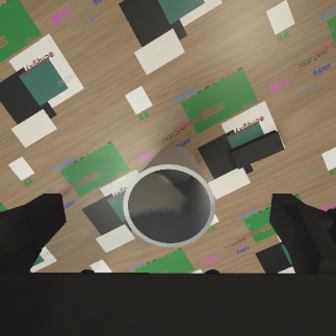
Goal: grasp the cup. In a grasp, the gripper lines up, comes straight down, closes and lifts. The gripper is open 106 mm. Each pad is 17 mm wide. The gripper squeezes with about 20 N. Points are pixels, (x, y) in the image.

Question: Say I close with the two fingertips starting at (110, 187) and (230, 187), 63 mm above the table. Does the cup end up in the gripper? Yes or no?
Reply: Yes
